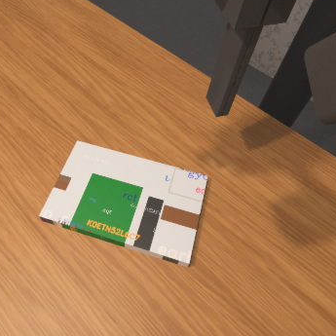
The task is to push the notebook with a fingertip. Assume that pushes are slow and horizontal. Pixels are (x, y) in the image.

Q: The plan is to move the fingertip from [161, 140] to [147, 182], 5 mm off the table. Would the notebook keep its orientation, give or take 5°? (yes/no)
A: no
